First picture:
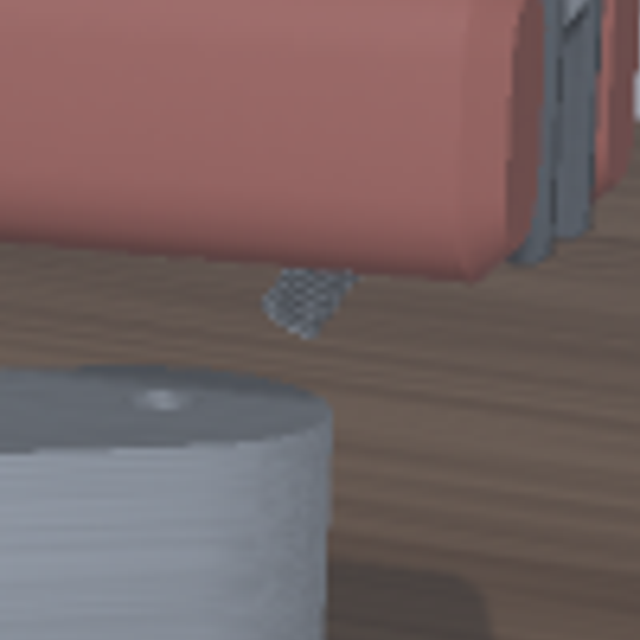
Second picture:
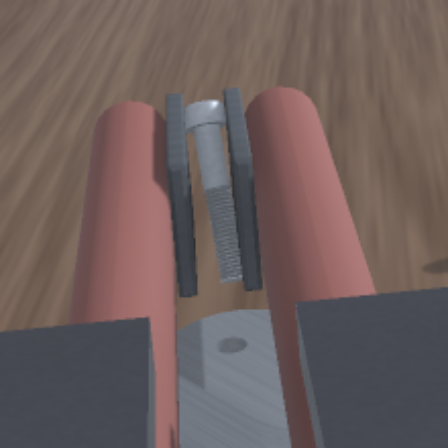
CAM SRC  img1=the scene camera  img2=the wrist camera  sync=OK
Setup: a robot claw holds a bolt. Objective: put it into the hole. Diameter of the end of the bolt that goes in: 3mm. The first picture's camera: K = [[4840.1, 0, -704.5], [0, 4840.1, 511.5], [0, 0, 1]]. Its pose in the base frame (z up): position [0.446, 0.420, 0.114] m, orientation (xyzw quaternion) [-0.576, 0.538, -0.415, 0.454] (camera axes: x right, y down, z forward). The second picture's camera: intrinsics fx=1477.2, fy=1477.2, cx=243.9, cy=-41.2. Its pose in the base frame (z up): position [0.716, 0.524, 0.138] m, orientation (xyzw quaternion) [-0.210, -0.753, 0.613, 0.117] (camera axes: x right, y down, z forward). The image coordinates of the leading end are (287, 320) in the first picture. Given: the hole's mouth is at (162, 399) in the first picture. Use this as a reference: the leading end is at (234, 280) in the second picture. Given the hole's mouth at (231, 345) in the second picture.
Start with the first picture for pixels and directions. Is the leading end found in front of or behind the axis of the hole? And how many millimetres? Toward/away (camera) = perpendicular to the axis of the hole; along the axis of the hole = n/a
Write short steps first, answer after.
The first picture: leading end at (287, 320), hole at (162, 399)
The second picture: leading end at (234, 280), hole at (231, 345)
Let g be the gap along the axis, d the offset away from the first picture's camera, and s the offset to the right in the first picture
s ≈ 5.3 mm
In the first picture it looks 3.6 mm out along the axis: 0.98 g + 0.22 d = 3.6
In the second picture it looks 1.0 mm across the axis (right is positive): -0.95 d - 0.31 s = 1.0
Solving: g = 4.3 mm, d = -2.8 mm
Answer: 2.8 mm in front
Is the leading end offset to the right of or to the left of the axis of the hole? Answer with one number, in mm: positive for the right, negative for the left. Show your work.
Leading end at (287, 320), hole at (162, 399)
Gap along the axis ≈ 4.3 mm
Pushed straight in, it lands at (283, 417)
Its miss has a component of 121.1 px to the right
Scale that way ≈ 23.06 px/mm
Offset = 121.1 / 23.06 = 5.3 mm
Answer: 5.3
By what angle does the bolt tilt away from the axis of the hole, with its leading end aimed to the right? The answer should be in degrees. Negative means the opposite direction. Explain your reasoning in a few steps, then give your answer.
Leading end at (287, 320)
10 mm back along its center line: (421, 133)
If it were straight, that would be at (296, 92)
The difference has a component of 126.2 px to the right
At about 23.83 px/mm, that's 126.2 / 23.83 = 5.3 mm
Its upper end leans asin(5.3 / 10) = 32° that way, so its leading end points to the left
Answer: -32
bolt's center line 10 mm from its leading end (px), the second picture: (217, 187)
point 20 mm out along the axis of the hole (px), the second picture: (214, 160)
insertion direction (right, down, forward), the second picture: [0.08, 0.97, 0.22]
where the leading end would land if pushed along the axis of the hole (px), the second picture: (237, 318)
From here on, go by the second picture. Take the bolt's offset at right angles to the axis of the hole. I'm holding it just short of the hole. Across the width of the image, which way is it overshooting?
To the right.
